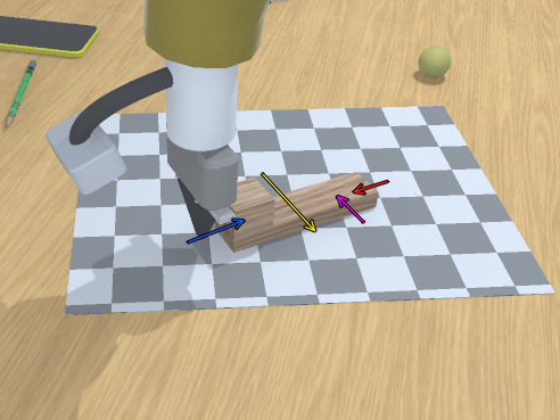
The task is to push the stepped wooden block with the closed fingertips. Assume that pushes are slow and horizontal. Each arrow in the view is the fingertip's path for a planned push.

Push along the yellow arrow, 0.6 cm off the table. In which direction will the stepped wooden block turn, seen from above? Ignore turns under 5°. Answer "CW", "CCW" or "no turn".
CW
